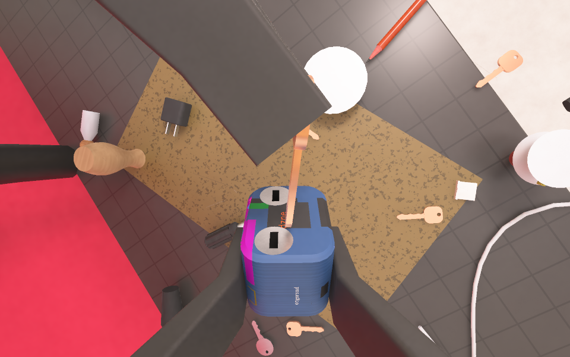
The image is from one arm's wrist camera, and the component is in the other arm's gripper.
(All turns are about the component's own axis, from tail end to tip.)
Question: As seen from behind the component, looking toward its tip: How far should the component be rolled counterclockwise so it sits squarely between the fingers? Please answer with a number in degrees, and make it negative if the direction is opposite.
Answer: -11
